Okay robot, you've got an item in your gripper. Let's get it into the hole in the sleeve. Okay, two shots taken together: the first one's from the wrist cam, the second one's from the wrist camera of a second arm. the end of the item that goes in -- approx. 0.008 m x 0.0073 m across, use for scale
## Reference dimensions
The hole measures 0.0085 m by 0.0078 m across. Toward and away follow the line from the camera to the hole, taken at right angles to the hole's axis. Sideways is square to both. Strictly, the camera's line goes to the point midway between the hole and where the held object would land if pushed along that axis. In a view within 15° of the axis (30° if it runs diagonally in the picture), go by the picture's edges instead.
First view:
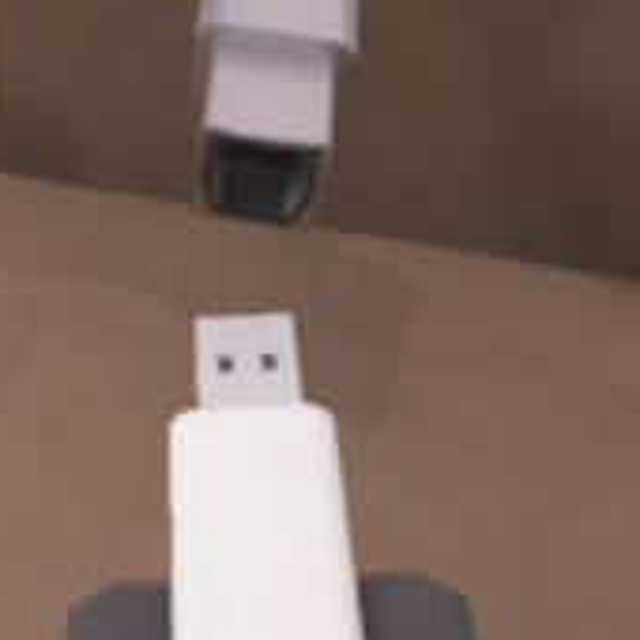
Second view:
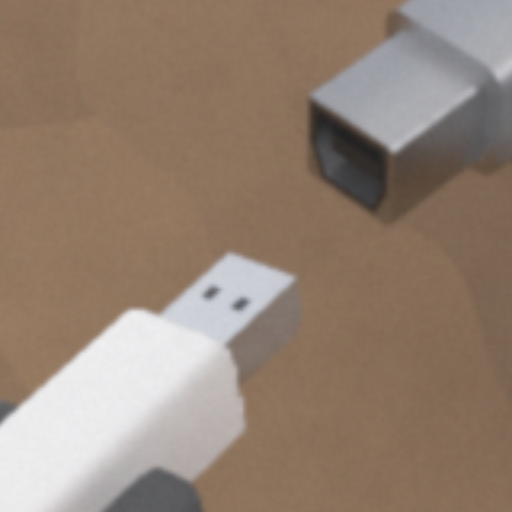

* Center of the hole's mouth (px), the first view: (258, 180)
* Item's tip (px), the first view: (246, 345)
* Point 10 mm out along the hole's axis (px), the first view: (250, 256)
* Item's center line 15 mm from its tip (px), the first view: (256, 483)
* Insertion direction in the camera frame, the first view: [0.18, -0.56, 0.81]
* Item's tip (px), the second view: (269, 294)
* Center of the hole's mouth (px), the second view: (349, 161)
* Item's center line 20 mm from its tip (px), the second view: (133, 420)
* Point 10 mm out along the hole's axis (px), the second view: (274, 215)
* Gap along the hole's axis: 1.18 cm
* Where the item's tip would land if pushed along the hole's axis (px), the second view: (355, 229)
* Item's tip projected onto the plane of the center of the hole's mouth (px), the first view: (255, 253)
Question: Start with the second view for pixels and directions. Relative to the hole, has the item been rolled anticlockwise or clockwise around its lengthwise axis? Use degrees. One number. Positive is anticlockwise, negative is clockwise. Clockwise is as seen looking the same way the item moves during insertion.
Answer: 12
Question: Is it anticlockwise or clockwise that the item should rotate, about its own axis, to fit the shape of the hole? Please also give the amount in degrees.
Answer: Clockwise, 12°
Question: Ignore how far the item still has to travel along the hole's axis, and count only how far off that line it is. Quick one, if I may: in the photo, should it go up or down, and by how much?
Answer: Up, 5.6 mm
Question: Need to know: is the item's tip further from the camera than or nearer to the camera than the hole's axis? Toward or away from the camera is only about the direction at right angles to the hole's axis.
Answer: Further
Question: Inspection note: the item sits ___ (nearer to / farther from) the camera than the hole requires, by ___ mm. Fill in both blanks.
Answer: Farther from, 6.5 mm
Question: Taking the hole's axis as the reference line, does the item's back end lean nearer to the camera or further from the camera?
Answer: Nearer
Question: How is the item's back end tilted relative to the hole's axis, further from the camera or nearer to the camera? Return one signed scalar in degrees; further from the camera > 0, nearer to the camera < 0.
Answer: -5
